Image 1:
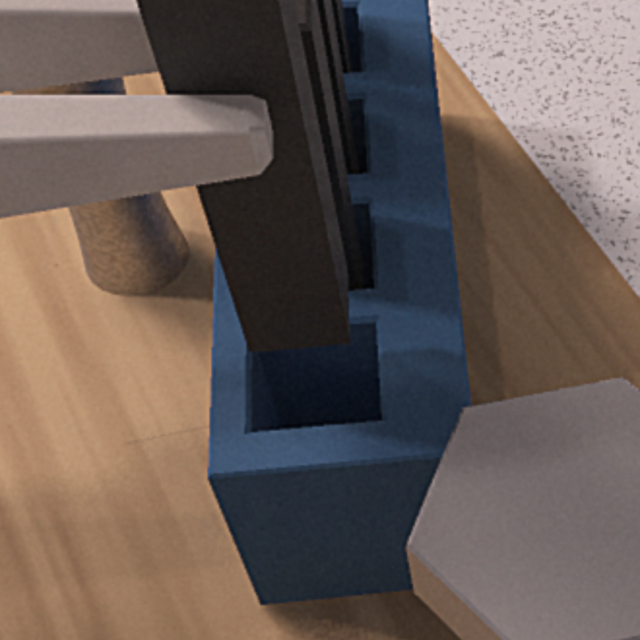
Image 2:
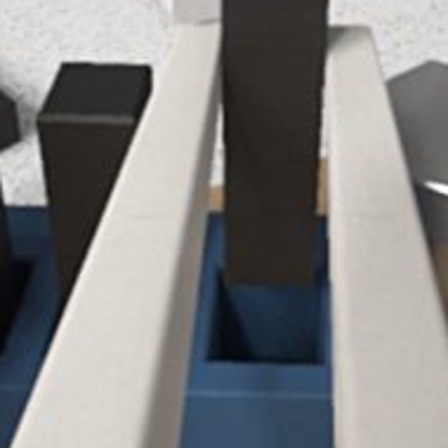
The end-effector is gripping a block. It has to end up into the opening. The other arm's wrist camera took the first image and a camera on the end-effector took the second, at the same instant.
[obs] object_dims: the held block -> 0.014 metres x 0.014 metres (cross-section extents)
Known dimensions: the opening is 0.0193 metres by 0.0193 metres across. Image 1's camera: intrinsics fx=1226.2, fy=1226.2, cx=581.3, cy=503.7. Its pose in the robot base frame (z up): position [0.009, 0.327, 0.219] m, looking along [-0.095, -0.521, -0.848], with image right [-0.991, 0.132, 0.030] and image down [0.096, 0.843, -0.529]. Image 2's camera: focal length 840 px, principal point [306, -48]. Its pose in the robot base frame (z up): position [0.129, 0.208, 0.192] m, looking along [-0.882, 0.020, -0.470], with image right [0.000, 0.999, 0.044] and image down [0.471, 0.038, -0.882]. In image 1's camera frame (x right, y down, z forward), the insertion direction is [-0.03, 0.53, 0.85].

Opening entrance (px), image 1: [314, 372]
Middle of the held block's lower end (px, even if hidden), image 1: [300, 313]
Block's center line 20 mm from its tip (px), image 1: [274, 210]
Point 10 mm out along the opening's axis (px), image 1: [304, 330]
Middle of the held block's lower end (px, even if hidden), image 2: [270, 254]
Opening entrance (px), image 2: [269, 310]
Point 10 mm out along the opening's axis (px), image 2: [270, 269]
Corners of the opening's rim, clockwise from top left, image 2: [218, 264], [323, 267], [326, 362], [207, 358]
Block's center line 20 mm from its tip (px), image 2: [272, 162]
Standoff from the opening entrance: 13.5 mm
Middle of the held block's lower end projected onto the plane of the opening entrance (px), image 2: [268, 310]
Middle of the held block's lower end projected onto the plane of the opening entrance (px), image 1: [314, 372]
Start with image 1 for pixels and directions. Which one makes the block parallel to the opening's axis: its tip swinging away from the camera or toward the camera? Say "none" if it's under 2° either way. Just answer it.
none
